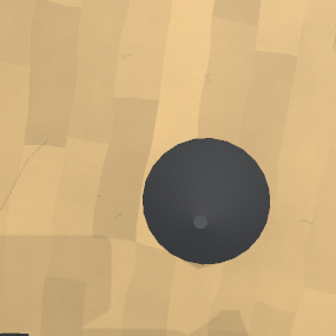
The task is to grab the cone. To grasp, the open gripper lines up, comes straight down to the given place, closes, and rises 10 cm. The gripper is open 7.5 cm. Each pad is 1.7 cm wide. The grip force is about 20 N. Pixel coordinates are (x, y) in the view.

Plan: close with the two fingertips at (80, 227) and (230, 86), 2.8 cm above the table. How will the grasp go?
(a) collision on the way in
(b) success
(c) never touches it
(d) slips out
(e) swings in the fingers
c
